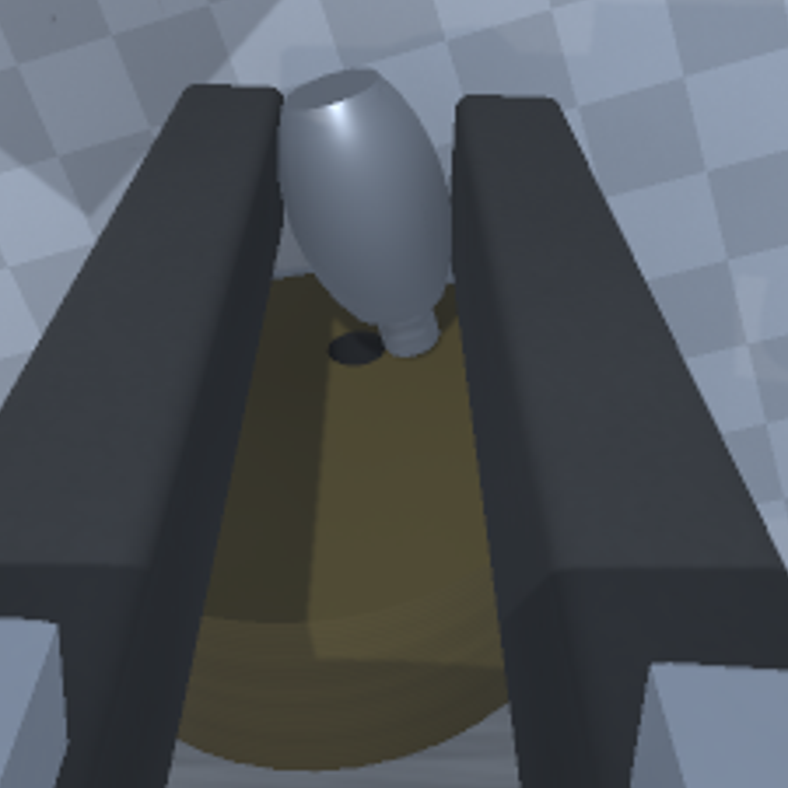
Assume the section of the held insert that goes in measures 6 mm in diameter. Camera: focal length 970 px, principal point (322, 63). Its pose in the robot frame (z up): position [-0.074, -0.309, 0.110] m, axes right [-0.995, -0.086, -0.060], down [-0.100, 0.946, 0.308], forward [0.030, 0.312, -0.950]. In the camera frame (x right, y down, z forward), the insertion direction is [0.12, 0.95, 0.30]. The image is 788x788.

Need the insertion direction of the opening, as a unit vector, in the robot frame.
[-0.20, 0.98, 0.00]
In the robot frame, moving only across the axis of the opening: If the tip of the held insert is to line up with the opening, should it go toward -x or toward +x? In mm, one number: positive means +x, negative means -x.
6
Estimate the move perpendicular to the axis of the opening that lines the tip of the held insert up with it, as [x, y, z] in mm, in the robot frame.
[5.9, 1.2, -0.2]
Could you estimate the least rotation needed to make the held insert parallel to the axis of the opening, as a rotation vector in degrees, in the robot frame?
[0, 0, -11]
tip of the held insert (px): (412, 339)
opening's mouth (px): (357, 347)
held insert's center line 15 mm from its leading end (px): (372, 216)
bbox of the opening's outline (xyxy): [327, 331, 386, 365]
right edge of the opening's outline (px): (386, 344)
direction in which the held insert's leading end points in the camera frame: [0.30, 0.92, 0.27]
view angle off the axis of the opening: 56 degrees
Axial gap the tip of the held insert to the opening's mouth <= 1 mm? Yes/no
yes
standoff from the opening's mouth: 1 mm
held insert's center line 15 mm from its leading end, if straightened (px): (399, 212)
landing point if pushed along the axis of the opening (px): (413, 345)
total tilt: 11 degrees
